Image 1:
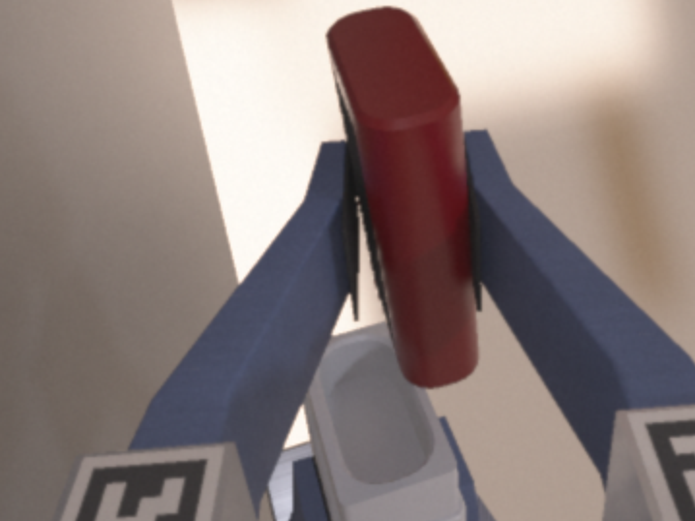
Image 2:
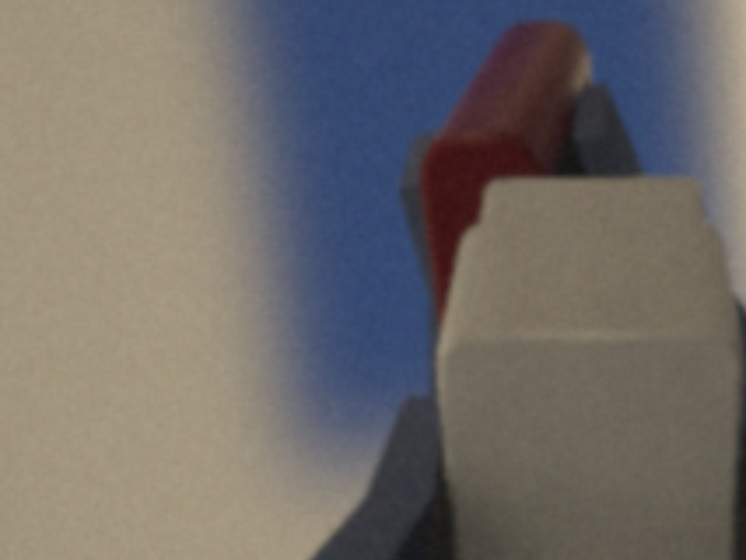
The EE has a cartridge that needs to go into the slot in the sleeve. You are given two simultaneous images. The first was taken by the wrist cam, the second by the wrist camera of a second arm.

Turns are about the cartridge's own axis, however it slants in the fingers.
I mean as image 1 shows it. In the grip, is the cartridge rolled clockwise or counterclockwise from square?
counterclockwise

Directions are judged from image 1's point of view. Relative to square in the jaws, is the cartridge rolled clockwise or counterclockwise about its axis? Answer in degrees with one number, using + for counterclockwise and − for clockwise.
12

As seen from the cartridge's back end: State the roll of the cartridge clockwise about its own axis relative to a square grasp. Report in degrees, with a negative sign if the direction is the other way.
-12

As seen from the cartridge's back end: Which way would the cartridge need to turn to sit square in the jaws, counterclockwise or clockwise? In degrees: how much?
clockwise, 12°
